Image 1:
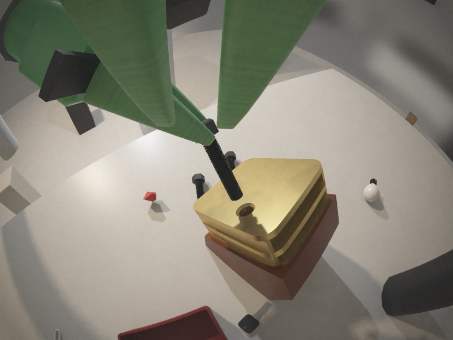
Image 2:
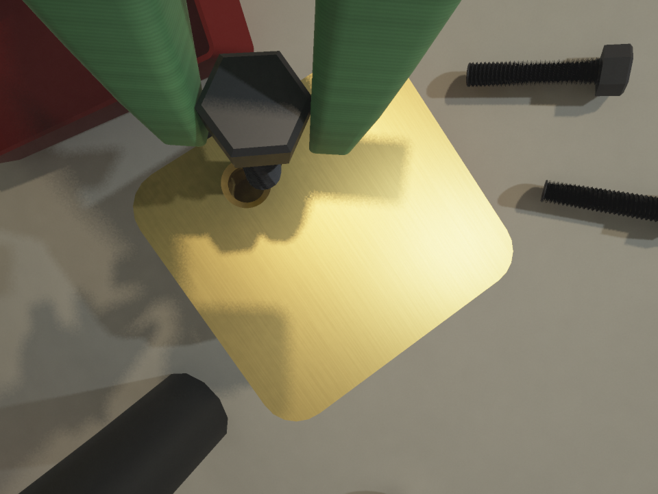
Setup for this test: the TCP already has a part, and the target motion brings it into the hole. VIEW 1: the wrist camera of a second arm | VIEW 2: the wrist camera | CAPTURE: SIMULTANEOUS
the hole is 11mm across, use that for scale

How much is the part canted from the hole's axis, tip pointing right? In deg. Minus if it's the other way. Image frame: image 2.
0
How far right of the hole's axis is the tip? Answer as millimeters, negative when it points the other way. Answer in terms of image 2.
5.1
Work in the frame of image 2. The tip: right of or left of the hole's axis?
Right
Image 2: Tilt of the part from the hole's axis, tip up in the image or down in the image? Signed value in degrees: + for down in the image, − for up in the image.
0
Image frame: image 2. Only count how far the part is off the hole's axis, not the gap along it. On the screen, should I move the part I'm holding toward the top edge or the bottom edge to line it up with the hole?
bottom
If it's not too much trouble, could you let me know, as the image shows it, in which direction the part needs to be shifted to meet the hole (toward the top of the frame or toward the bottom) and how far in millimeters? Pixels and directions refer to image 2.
Toward the bottom of the frame, 1.6 mm
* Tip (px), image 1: [236, 196]
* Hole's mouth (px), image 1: [245, 209]
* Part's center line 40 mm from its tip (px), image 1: [212, 147]
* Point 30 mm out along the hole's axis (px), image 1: [228, 175]
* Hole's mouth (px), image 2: [246, 183]
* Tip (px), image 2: [263, 172]
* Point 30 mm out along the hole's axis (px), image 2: [238, 162]
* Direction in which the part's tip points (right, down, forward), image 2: [-0.13, 0.01, 0.99]
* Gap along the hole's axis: 9.5 mm
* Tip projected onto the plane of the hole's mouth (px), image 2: [263, 178]
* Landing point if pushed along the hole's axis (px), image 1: [241, 206]
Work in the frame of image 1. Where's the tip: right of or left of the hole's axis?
Left
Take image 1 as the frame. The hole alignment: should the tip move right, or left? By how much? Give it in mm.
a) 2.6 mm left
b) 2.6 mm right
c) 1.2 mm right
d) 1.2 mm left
c
